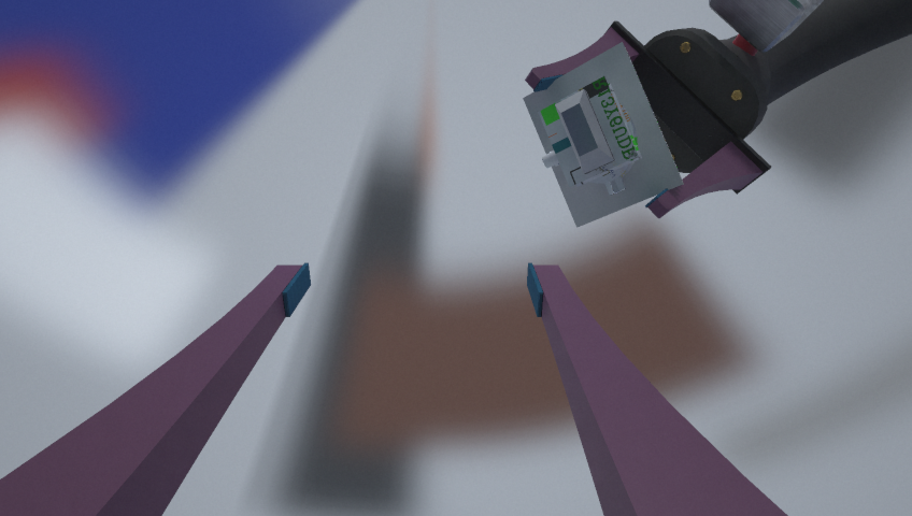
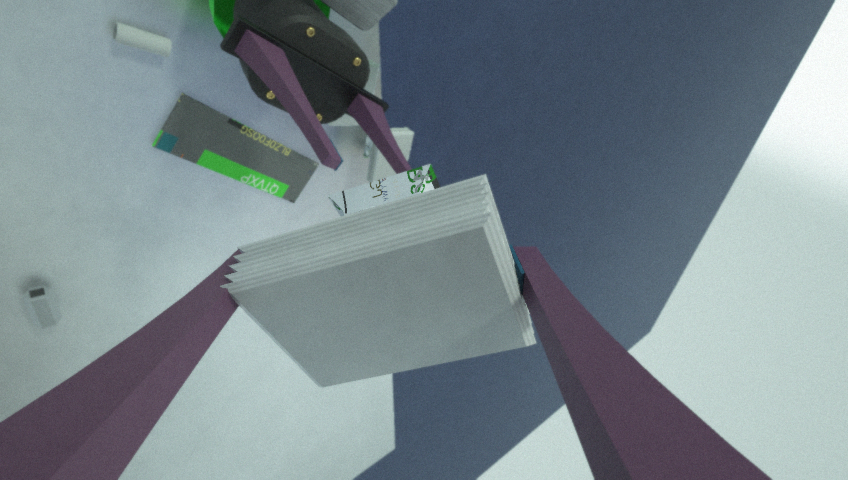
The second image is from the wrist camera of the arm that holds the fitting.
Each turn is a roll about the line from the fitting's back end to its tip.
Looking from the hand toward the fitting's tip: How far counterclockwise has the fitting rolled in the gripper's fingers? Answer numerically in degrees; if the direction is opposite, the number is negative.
+20
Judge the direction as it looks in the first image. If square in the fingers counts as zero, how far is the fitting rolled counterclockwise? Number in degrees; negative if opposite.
-20
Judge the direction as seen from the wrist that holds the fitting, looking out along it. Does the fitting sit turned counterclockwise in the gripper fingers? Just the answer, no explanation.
yes
